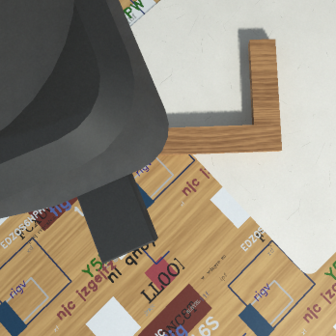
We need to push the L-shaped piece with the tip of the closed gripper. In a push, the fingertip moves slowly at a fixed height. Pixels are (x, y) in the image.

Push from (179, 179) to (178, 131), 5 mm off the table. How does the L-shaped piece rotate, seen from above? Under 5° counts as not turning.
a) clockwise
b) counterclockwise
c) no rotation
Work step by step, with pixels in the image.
In the image, it goes mostly up.
The center of mass is at (231, 117).
The push's line passes left of the center of mass.
Pushing up, left of the center of mass, turns it clockwise.
Answer: a
